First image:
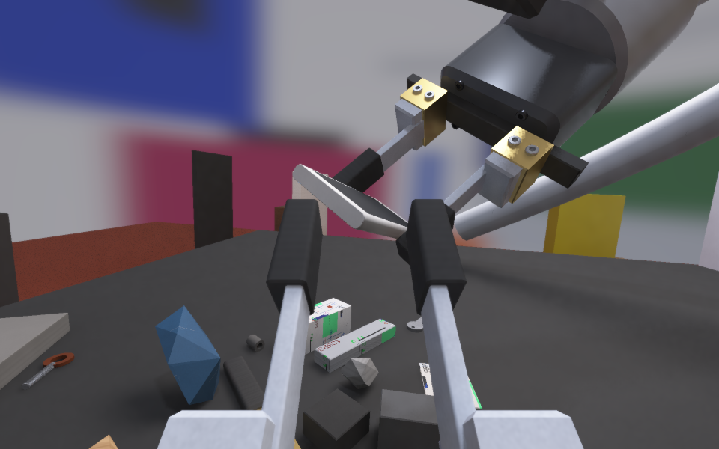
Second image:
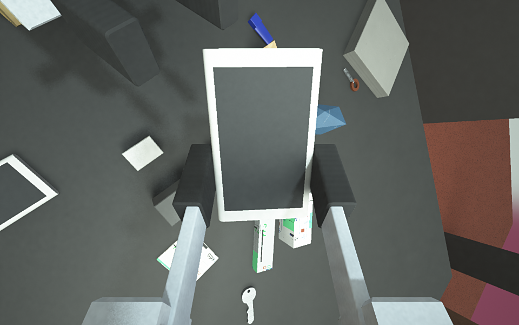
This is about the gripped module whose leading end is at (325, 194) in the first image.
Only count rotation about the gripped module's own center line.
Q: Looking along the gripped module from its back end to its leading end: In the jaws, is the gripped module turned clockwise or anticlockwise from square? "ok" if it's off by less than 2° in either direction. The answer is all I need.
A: clockwise

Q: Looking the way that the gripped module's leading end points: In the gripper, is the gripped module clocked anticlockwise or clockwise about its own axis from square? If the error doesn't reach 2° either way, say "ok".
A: clockwise

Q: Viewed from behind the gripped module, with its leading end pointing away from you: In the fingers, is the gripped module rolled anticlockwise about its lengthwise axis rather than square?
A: no

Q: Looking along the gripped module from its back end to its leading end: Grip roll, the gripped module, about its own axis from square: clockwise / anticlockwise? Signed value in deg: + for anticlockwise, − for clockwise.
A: -4
